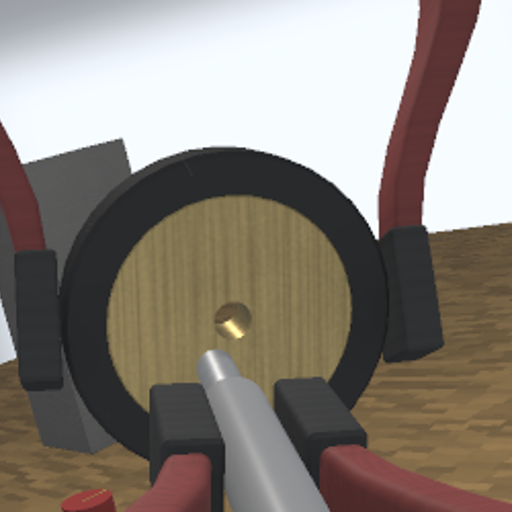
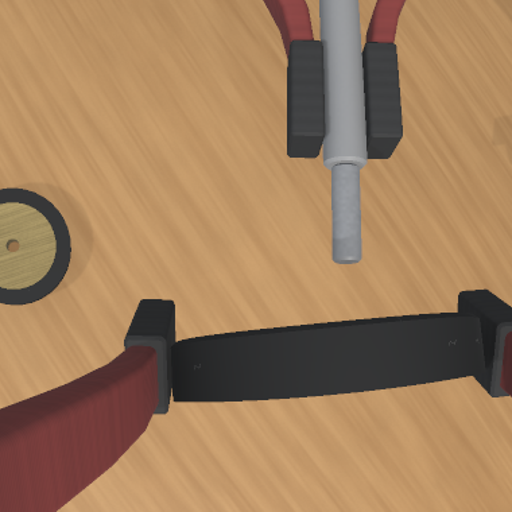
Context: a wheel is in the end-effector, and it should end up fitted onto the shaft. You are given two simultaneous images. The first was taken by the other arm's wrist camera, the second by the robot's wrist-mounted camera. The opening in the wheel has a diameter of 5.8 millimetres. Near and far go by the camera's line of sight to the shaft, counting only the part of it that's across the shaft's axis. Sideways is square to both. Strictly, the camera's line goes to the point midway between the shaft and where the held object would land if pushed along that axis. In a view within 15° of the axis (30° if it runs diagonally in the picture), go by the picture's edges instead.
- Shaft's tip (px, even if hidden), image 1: [215, 366]
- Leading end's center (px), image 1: [232, 320]
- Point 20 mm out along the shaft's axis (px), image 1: [199, 330]
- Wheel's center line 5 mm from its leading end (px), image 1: [225, 312]
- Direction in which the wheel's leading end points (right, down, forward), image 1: [0.10, 0.01, -0.99]
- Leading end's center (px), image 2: [324, 334]
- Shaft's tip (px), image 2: [347, 262]
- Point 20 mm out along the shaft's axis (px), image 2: [347, 377]
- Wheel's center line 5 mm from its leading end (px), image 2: [327, 364]
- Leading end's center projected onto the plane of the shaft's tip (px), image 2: [325, 258]
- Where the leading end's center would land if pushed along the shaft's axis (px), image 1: [246, 342]
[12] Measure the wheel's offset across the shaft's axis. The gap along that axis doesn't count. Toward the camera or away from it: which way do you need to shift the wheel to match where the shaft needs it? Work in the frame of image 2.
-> Away
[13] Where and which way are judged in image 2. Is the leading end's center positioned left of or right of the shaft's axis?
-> Left
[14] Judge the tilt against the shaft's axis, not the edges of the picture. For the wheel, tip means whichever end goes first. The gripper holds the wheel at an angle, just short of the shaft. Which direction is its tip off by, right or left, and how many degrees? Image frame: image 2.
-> Left, 5.1 degrees
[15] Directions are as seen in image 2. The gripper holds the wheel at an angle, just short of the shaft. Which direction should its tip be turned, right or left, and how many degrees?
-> Right, 5.1 degrees
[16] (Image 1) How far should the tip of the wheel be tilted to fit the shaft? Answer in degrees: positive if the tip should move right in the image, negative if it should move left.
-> -4.3°
